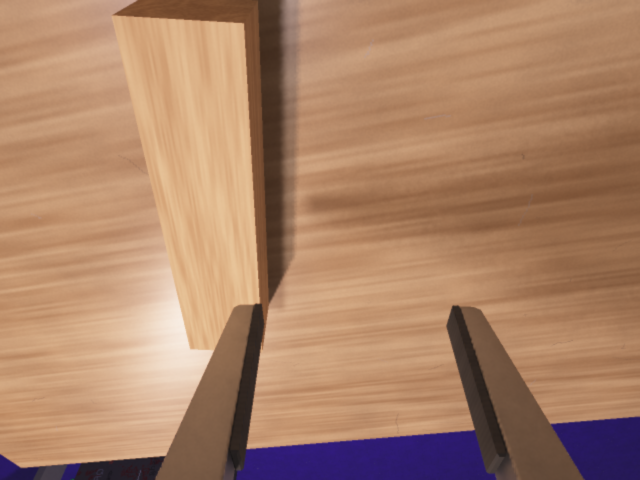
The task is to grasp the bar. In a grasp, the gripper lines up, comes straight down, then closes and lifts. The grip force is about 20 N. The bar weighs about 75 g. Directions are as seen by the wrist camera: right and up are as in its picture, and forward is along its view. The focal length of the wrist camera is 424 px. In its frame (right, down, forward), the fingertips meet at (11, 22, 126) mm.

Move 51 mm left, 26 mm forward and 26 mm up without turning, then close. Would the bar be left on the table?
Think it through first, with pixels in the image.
Open fingertips: (131, 229) and (284, 230)
Their height above the table: 24 mm
Way in: clear.
The fingers overlap it by 4 mm from their tips.
Width at the pads: 32 mm
Once gripped, the pads press on it head-on.
Weight: about 75 g
Center of mass: (217, 210), 1 mm horizontally from the middle of where it's gripped
The pads can hold that.
Answer: No
